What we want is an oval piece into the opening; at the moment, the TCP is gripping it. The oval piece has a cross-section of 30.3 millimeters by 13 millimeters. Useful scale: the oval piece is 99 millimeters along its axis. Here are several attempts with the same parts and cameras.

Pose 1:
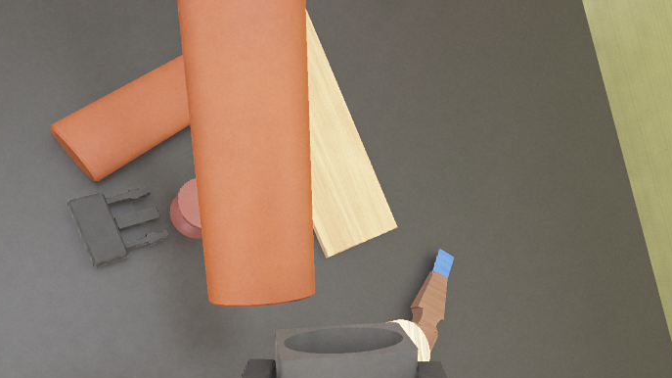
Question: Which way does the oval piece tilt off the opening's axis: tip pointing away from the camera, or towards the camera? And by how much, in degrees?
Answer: 0.2° away

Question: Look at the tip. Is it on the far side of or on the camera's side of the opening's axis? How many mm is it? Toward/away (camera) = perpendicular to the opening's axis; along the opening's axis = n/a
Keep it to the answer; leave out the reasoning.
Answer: 13 mm to the far side

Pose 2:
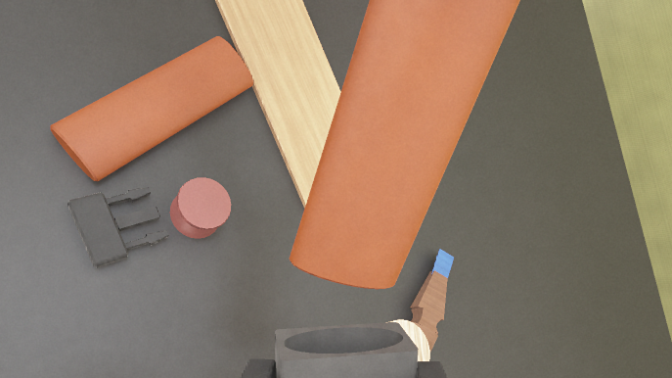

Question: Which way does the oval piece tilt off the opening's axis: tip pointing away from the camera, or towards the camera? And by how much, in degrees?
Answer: 11.4° away

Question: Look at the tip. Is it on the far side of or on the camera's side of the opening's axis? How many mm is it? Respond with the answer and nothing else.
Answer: 5 mm to the far side

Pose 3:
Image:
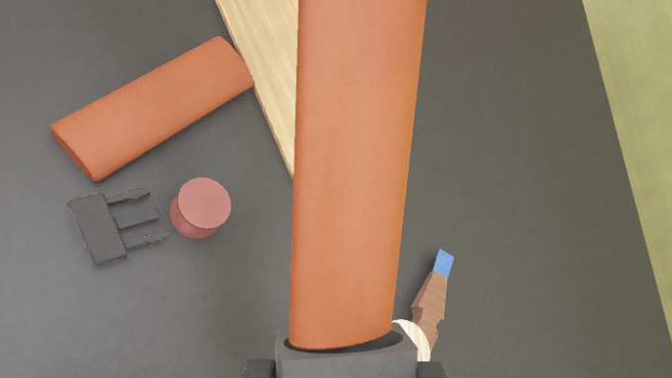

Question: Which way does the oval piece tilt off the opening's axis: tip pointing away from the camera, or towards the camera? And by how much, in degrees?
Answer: 2.9° away

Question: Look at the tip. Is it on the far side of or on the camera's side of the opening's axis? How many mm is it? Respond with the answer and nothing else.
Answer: 1 mm to the camera's side

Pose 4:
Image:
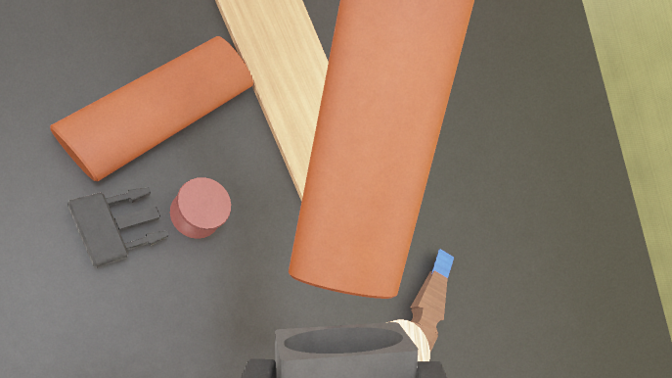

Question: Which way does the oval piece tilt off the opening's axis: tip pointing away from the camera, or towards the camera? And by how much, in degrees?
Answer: 1.2° towards

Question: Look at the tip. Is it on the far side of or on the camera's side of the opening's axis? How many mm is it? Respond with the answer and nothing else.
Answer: 4 mm to the far side

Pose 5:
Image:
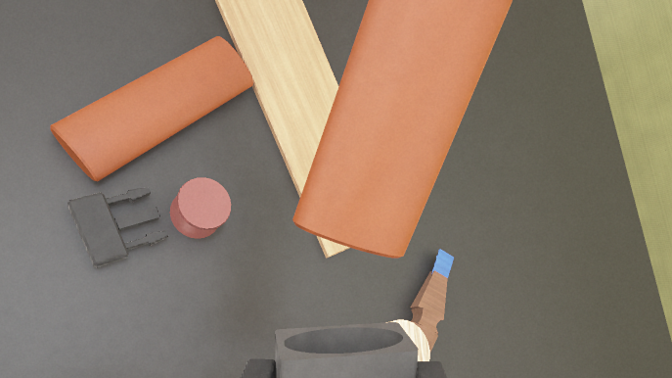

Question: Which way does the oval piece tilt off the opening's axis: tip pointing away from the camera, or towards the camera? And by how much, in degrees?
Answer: 0.4° towards

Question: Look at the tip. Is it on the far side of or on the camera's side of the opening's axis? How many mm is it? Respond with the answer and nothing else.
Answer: 3 mm to the camera's side

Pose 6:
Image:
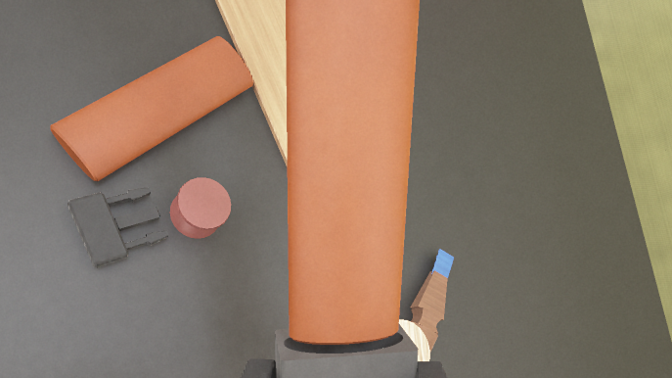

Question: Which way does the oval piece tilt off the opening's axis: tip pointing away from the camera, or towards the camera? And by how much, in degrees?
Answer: 0.0°

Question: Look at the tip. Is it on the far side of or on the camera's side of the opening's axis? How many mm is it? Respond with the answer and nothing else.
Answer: 0 mm

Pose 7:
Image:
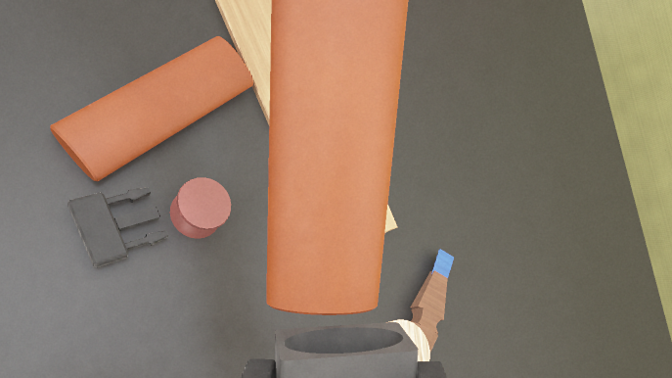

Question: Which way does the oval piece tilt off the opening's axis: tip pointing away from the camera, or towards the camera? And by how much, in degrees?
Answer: 2.1° away

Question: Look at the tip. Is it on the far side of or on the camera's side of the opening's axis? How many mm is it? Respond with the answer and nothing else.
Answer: 2 mm to the far side

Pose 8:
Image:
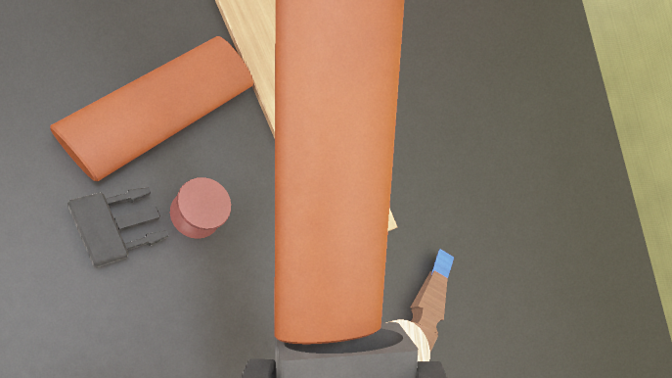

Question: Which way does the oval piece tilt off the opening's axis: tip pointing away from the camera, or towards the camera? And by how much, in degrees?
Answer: 0.7° towards

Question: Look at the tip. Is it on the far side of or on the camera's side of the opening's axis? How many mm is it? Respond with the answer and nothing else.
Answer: 0 mm
